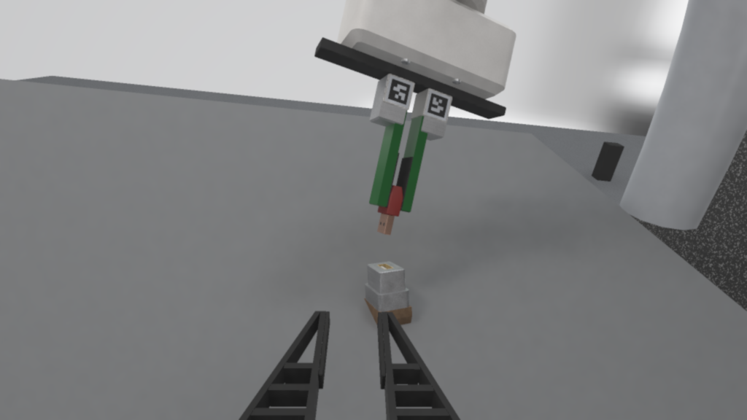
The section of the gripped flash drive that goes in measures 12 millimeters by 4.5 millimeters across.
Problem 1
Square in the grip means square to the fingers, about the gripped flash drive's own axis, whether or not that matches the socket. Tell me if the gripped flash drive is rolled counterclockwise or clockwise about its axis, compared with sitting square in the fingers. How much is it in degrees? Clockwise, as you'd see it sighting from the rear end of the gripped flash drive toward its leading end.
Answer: 0 degrees

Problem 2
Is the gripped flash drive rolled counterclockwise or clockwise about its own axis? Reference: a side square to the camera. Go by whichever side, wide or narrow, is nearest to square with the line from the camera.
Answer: counterclockwise

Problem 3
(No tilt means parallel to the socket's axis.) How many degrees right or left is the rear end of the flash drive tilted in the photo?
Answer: 15° right.

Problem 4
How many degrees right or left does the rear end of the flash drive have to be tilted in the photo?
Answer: 15° left.

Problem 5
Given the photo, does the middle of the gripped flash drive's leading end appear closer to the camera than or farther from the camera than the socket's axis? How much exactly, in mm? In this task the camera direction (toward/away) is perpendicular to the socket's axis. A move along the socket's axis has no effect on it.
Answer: Can't tell exactly from this view: somewhere between 3.0 mm closer and 8.0 mm farther. I'd look again from closer, or from another side.
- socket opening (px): (385, 266)
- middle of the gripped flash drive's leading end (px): (383, 233)
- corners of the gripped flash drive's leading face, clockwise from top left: (376, 231), (383, 232), (390, 235), (384, 234)
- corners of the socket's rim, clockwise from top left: (377, 264), (385, 263), (393, 268), (385, 269)
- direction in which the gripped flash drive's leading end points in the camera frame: [-0.21, 0.98, 0.00]
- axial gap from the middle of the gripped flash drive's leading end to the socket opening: 20.8 mm
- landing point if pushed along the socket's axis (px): (385, 266)
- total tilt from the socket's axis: 16 degrees
